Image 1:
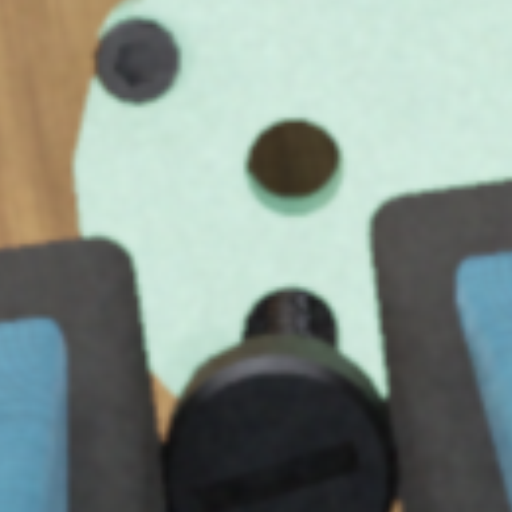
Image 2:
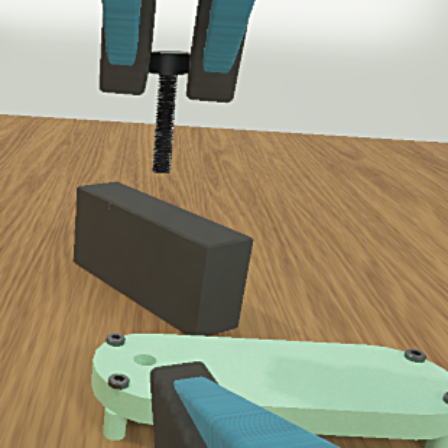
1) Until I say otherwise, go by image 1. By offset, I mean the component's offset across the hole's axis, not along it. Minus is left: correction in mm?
0.9 mm
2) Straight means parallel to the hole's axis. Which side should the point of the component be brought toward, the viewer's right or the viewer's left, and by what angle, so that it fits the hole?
The viewer's left, 2°
